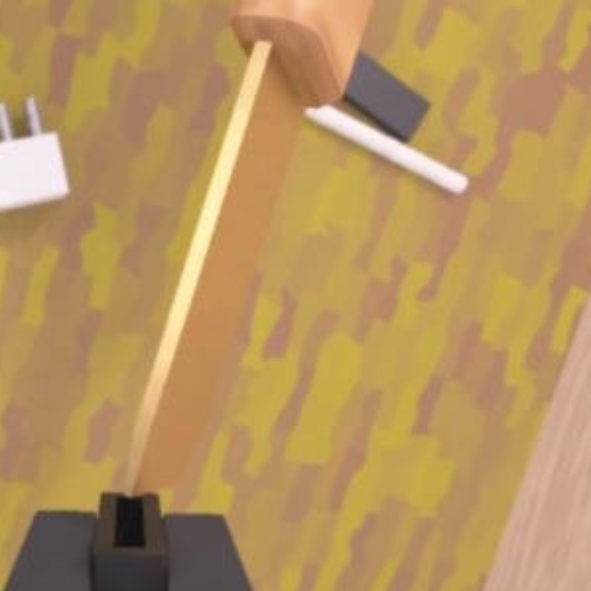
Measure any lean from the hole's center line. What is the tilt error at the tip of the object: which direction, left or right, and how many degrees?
Left, 16°
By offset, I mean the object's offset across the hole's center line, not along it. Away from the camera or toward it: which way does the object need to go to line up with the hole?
away
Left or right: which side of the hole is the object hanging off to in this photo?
right
